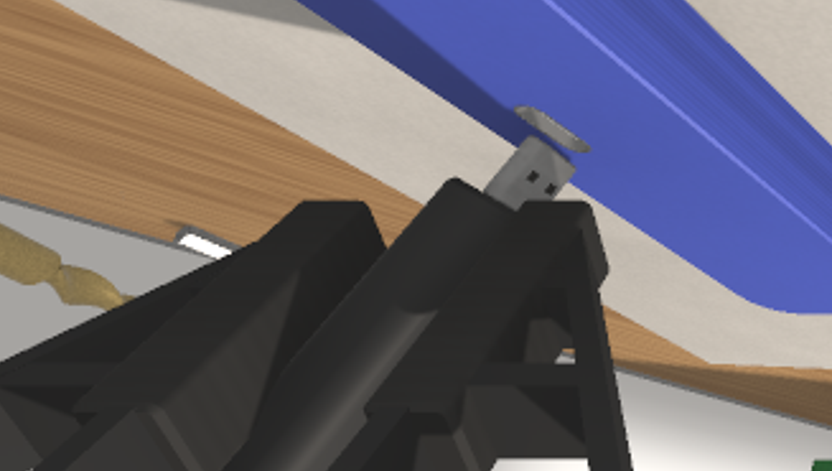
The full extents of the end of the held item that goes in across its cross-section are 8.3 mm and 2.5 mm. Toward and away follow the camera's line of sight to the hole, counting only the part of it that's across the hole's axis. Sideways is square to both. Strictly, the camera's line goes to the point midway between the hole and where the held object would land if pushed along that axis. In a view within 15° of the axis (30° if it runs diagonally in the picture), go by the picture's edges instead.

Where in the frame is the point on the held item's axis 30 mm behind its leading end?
x=334, y=420
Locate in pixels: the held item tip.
x=554, y=151
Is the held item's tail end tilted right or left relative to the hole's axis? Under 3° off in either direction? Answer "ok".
left
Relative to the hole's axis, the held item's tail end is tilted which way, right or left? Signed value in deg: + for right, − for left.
-12
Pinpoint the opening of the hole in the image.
x=553, y=129
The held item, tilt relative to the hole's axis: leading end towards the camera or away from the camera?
towards
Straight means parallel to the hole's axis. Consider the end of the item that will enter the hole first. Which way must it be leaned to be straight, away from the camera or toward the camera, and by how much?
Away from the camera, 16°
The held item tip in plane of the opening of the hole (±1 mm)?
yes
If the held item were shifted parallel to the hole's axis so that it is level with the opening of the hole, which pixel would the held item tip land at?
x=558, y=145
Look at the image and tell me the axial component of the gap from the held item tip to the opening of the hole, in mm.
0.8 mm
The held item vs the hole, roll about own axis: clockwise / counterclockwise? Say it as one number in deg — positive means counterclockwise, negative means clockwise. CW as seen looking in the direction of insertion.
-20
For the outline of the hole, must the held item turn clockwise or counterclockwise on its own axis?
counterclockwise
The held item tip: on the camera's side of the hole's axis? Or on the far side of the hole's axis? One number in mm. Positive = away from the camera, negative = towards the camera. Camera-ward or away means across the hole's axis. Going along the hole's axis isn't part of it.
3.6
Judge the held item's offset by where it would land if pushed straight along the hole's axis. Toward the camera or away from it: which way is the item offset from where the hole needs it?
Away
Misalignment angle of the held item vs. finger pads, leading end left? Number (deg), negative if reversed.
-27
